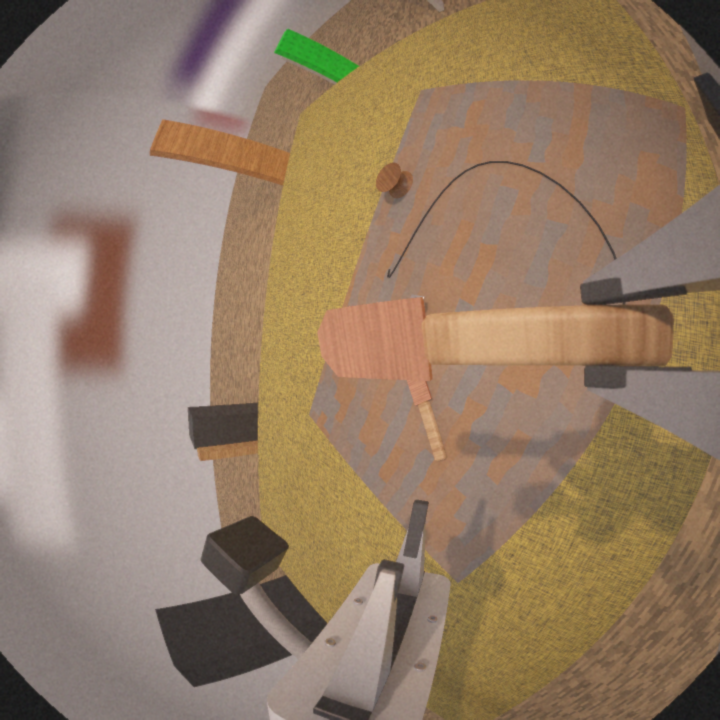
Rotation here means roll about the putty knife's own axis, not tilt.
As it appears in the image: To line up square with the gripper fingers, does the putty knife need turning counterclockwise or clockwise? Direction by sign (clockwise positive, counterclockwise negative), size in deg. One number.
15

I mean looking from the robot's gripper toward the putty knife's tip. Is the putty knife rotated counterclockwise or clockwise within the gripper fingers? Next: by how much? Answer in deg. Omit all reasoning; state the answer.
15° counterclockwise
